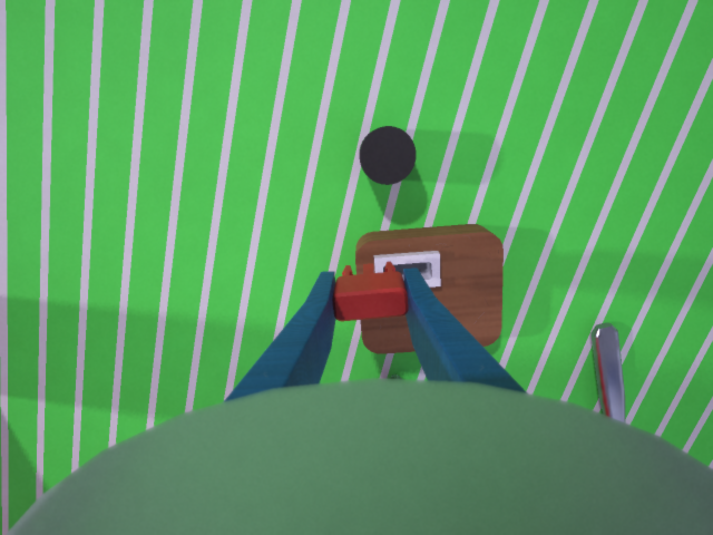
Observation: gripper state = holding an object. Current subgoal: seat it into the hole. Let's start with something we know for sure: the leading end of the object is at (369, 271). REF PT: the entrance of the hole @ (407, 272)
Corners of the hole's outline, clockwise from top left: (382, 265), (431, 261), (432, 279), (384, 282)
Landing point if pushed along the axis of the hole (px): (368, 260)
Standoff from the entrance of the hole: 16.7 mm
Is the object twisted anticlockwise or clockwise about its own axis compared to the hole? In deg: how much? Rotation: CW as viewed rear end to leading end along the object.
Anticlockwise, 1°
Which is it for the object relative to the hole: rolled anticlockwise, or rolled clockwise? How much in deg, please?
Anticlockwise, 1°
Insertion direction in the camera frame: [0.00, -0.29, 0.96]
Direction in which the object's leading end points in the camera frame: [0.02, -0.30, 0.95]
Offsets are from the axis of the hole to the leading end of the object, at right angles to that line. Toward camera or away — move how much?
9.8 mm away from the camera.
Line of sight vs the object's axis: 18°
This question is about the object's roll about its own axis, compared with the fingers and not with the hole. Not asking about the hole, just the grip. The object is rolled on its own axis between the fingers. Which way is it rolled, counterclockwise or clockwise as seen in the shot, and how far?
Counterclockwise, 3°
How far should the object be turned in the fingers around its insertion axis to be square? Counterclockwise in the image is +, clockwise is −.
-3°
